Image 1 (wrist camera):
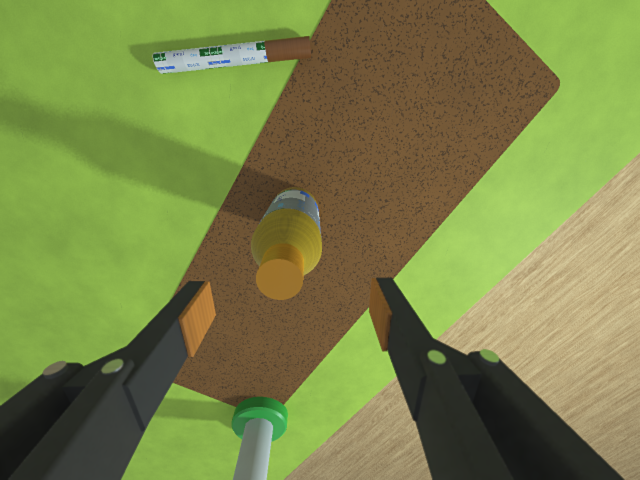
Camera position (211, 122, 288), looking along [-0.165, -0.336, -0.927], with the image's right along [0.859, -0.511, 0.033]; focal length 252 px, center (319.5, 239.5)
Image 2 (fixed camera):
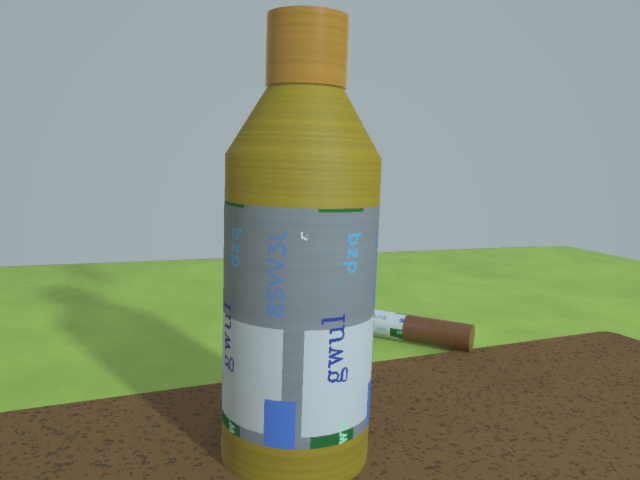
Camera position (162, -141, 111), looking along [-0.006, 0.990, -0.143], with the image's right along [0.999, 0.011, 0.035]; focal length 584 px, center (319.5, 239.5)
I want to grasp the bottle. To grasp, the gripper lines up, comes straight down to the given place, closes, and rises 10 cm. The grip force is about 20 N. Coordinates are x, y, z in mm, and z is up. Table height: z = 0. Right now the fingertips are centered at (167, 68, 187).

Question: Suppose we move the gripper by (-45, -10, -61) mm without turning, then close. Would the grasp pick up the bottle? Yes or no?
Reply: No

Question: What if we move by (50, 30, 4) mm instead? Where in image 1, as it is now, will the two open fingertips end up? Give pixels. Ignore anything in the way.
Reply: (261, 190) and (451, 188)

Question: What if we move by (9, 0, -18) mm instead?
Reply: (238, 270) and (376, 268)

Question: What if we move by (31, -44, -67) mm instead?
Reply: (316, 268) and (412, 266)

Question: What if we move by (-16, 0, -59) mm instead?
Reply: (225, 258) and (331, 256)
